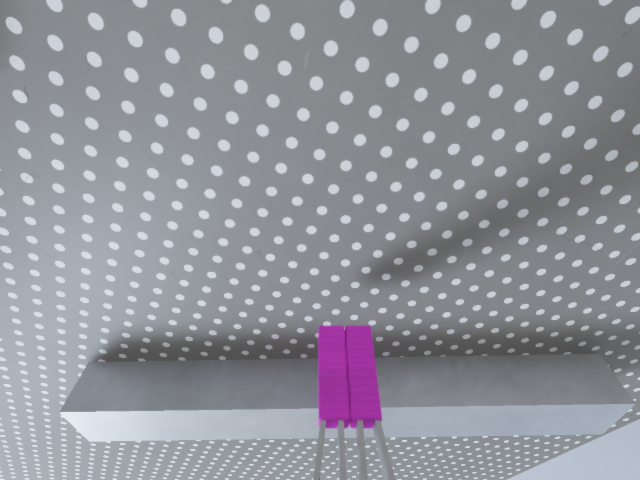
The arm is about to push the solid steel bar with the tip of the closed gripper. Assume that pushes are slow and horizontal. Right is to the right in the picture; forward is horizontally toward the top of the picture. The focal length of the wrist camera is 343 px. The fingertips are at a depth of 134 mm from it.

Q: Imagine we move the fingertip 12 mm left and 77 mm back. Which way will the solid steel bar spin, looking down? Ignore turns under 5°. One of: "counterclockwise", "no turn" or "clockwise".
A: counterclockwise
